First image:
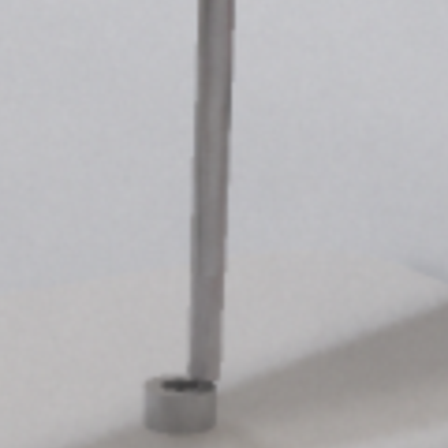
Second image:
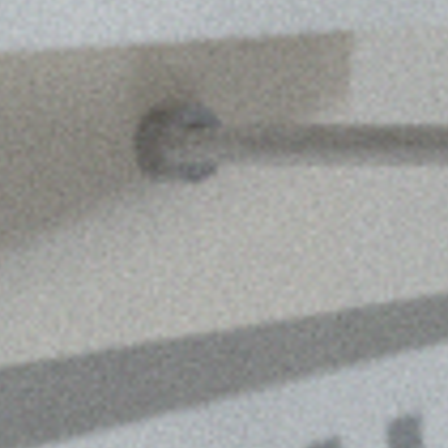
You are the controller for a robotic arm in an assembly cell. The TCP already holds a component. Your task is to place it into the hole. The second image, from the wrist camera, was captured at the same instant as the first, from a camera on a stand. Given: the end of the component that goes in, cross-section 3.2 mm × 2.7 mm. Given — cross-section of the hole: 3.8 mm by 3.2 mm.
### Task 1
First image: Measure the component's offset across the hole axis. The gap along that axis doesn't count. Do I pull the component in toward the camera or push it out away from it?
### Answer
Pull it in toward the camera, 1.6 mm.
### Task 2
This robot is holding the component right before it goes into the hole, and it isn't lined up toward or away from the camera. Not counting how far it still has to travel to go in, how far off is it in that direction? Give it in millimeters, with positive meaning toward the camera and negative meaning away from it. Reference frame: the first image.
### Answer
-1.6 mm
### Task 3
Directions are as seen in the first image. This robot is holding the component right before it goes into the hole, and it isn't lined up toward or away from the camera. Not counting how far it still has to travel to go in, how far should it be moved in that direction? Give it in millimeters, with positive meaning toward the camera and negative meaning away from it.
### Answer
+1.6 mm
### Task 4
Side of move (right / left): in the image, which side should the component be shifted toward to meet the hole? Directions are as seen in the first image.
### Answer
Left
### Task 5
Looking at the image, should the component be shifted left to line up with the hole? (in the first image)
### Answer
Yes
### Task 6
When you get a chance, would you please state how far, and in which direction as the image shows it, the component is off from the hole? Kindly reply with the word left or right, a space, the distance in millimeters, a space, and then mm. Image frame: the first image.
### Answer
right 2.1 mm
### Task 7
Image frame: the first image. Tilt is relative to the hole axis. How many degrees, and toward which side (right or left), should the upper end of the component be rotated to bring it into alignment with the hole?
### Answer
2° to the left
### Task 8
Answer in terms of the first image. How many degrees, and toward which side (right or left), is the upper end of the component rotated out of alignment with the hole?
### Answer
2° to the right
